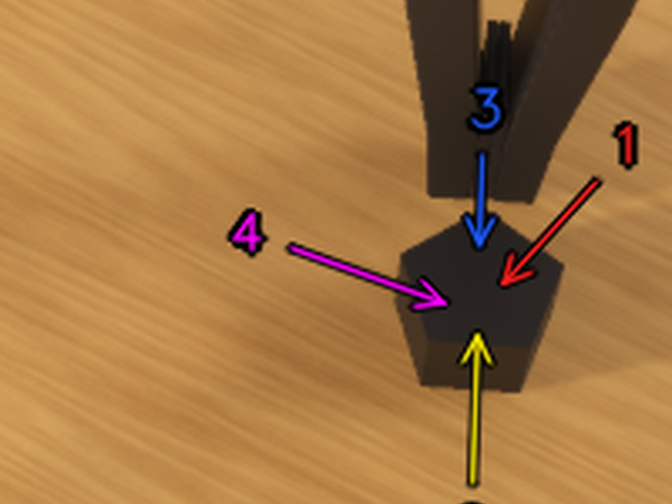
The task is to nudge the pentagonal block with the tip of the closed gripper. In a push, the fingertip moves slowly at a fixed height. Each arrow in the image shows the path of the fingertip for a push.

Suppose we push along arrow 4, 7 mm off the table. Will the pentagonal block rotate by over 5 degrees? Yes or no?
No
